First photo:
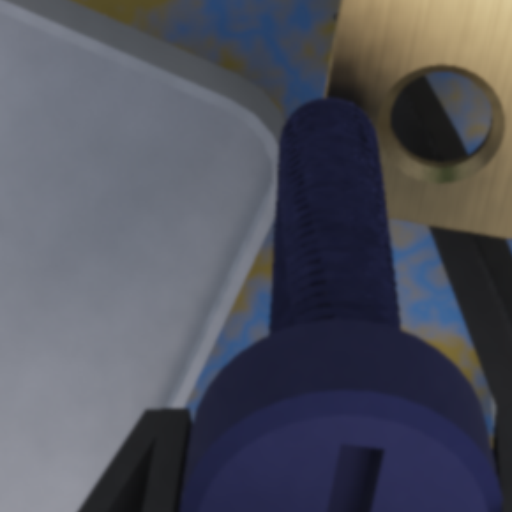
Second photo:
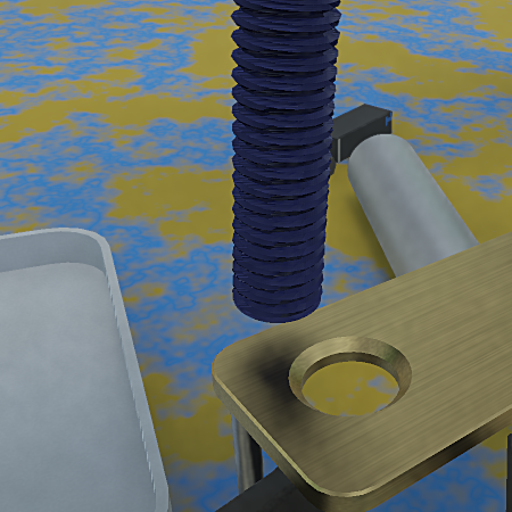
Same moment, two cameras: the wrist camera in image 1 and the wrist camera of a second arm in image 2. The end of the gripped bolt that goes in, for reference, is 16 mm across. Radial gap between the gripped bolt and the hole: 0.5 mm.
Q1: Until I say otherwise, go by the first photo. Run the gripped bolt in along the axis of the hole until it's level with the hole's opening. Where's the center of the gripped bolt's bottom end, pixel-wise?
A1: (331, 125)
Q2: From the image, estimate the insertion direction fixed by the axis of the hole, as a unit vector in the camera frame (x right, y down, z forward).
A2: [0.00, -0.49, 0.87]
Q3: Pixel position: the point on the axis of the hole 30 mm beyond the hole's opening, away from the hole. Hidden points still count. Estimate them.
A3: (445, 205)
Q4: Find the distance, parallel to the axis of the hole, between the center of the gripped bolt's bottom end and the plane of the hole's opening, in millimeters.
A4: 7.1 mm
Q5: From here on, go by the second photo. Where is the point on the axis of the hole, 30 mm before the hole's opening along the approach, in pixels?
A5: (351, 220)
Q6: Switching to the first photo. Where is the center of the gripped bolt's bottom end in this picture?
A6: (328, 142)
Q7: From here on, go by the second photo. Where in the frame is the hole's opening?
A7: (351, 373)
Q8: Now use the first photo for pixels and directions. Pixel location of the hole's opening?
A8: (441, 125)
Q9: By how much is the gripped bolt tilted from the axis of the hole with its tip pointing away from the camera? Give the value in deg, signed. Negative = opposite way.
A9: 2
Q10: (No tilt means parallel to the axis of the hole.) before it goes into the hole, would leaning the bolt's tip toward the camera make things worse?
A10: no
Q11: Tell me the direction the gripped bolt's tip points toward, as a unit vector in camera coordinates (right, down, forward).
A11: [-0.07, -0.46, 0.88]
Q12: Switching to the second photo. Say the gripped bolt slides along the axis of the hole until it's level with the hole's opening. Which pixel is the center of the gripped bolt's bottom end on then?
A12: (279, 330)
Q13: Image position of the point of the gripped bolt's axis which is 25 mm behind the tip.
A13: (281, 173)
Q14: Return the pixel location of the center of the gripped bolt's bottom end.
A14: (277, 298)
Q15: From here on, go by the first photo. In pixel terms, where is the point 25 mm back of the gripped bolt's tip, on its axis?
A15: (331, 205)
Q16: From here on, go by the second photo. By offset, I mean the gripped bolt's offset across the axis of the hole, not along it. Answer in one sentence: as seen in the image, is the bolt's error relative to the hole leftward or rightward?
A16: Its error is leftward.
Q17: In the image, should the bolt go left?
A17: No
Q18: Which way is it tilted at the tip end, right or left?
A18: left
